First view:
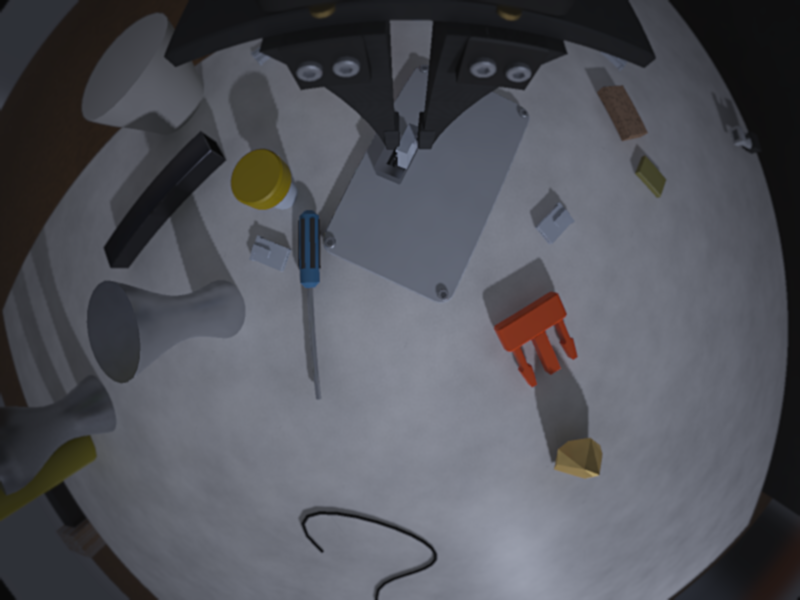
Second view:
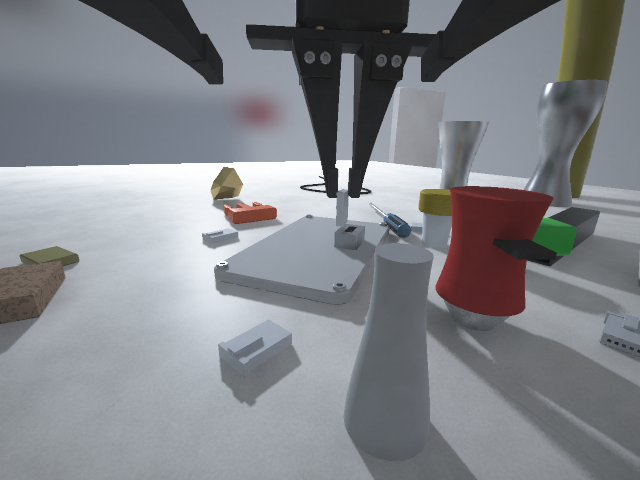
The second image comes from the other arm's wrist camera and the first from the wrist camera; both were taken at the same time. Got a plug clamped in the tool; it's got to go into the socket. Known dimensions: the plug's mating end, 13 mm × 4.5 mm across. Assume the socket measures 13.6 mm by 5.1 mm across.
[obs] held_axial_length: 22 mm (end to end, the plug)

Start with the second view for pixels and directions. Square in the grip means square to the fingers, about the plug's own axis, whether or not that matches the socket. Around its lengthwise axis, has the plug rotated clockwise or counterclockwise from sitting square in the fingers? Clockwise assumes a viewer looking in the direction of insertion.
clockwise
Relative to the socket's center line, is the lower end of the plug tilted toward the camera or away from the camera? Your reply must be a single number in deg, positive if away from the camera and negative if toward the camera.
0
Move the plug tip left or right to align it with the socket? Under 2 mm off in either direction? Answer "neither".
right
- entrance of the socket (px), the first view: (396, 154)
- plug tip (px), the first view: (407, 156)
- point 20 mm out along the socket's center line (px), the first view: (395, 138)
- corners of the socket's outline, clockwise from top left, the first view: (397, 142), (406, 145), (395, 167), (386, 163)
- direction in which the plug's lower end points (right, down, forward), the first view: [-0.01, -0.06, 1.00]
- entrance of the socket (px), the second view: (350, 229)
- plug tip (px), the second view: (341, 224)
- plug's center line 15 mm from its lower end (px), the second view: (342, 201)
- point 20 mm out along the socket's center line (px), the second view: (352, 198)
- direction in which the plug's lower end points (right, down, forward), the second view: [-0.02, 0.95, 0.31]
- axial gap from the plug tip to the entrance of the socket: 2.9 mm
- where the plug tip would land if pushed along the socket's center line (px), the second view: (341, 228)
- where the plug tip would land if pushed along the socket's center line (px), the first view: (407, 158)
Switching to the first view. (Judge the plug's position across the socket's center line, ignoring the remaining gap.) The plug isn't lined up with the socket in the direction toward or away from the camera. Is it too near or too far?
Too near
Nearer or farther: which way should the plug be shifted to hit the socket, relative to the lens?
Farther
